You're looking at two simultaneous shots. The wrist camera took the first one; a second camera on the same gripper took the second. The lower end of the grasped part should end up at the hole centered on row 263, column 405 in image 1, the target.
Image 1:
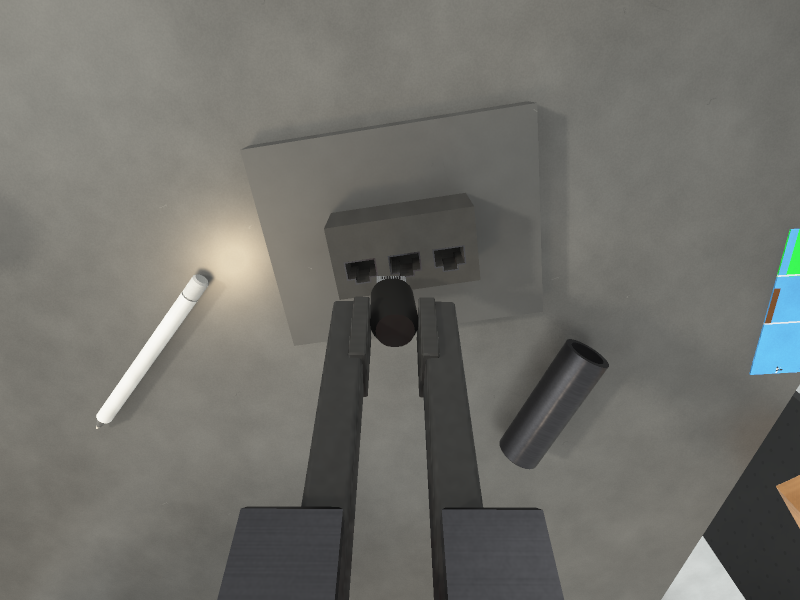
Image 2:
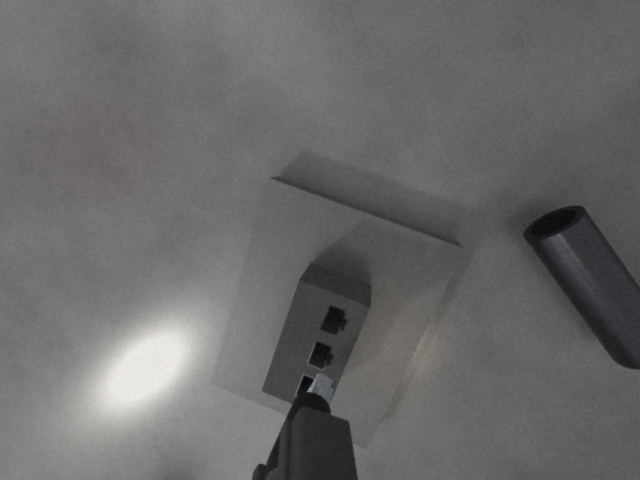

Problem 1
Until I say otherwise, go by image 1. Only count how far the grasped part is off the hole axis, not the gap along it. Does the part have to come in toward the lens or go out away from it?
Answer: in
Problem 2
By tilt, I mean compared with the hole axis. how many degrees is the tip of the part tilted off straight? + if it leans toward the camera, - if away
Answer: -3.9°
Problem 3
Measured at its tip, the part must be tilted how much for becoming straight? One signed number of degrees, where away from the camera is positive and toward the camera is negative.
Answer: -3.9°
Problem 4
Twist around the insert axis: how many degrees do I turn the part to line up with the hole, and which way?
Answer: 9.2°, counterclockwise
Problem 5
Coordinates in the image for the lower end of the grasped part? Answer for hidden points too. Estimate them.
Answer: (390, 283)
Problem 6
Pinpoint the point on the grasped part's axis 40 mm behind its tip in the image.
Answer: (394, 322)
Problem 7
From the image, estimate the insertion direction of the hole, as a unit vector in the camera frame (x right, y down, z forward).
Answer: [-0.01, -0.42, 0.91]
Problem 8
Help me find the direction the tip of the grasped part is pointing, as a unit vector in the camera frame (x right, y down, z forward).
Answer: [-0.05, -0.35, 0.93]
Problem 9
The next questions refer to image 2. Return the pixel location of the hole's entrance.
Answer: (319, 355)
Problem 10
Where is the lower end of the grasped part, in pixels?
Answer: (319, 385)
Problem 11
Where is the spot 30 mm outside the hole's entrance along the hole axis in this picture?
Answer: (305, 404)
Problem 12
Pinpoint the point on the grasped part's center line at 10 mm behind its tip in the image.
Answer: (314, 401)
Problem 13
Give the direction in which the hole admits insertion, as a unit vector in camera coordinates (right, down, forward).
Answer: [0.17, -0.24, 0.96]
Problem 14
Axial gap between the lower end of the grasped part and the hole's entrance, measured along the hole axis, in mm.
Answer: 10.2 mm
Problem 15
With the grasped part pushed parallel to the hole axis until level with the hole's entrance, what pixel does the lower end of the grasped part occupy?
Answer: (323, 370)
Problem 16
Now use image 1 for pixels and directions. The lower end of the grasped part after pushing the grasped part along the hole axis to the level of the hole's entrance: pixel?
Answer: (390, 274)
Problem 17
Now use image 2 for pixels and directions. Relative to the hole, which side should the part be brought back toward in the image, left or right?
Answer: Left
